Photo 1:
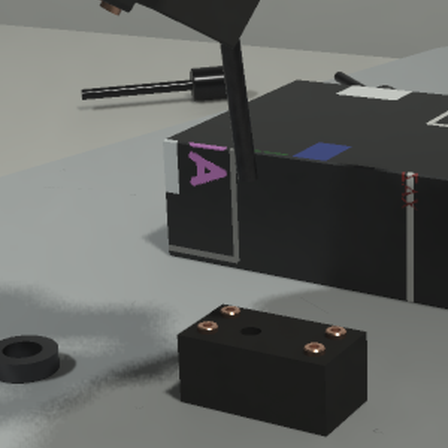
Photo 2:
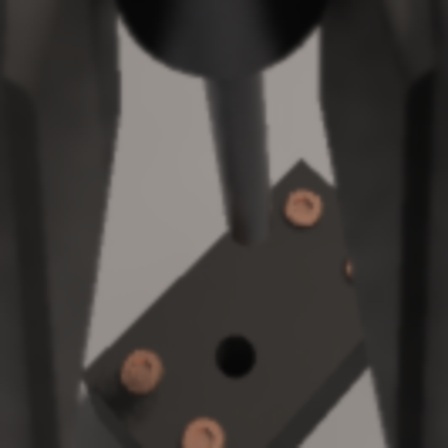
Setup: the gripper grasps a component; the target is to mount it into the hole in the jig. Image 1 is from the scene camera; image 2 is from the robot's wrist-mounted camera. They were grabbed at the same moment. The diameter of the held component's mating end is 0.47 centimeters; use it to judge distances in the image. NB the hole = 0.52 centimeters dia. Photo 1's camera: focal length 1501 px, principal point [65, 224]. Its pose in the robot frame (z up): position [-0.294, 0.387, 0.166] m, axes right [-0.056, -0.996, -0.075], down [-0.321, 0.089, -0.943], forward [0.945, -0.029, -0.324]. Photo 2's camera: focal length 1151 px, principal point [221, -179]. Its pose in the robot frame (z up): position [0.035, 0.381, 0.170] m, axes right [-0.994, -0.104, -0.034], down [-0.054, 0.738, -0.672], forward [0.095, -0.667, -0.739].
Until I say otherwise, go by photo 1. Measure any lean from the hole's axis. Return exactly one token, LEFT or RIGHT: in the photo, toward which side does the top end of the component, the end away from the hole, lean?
LEFT

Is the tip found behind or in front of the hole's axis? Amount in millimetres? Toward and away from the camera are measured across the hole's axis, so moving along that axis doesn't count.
2.3 mm in front

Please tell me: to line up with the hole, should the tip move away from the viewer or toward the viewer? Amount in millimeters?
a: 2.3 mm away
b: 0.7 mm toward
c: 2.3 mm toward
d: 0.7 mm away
a
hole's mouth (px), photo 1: [250, 331]
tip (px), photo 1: [247, 179]
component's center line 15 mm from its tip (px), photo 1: [239, 118]
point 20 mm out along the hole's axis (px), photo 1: [247, 254]
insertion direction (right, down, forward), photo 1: [0.08, 0.94, 0.32]
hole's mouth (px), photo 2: [235, 356]
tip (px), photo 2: [249, 223]
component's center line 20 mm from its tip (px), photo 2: [241, 145]
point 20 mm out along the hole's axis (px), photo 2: [230, 297]
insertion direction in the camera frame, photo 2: [0.03, 0.67, 0.74]
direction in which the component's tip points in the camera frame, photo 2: [0.06, 0.61, 0.79]
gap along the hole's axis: 39.8 mm
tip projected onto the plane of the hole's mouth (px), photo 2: [254, 355]
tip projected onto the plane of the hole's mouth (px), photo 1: [253, 334]
